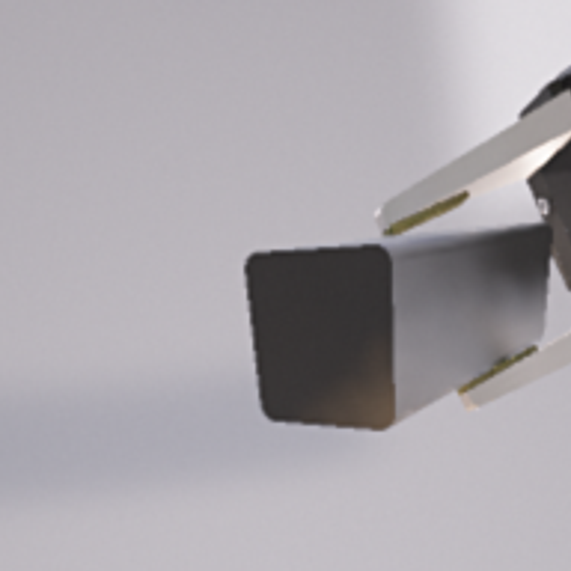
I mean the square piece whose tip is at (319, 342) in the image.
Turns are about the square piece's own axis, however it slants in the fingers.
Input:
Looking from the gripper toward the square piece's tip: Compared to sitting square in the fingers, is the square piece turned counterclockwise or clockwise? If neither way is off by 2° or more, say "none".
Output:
counterclockwise
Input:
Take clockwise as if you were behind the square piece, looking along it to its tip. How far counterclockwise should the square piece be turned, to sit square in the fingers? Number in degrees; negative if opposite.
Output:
-29
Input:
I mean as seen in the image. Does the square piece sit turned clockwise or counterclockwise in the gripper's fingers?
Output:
clockwise
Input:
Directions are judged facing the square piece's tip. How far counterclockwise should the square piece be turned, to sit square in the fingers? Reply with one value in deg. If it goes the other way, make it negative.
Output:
+29
